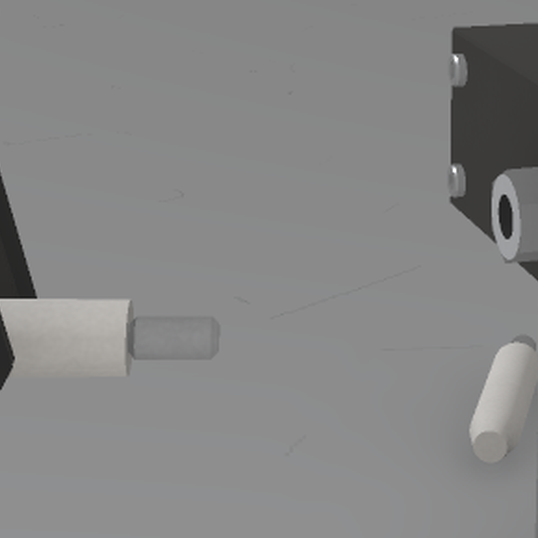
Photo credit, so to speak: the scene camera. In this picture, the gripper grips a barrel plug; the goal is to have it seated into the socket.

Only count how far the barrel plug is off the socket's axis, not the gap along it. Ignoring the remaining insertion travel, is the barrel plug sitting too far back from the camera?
Yes.
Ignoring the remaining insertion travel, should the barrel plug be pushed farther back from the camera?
No.
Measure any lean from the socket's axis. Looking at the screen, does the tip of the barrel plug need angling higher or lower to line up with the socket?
Higher
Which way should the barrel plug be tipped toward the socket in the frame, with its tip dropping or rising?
rising
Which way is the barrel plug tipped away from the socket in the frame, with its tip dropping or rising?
dropping
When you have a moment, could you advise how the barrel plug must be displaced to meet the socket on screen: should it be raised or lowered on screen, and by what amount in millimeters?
Raised, 12 mm
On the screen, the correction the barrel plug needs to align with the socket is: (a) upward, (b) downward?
(a) upward
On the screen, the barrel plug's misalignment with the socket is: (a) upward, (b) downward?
(b) downward
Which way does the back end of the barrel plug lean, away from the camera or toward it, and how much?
Away from the camera, 13 degrees.
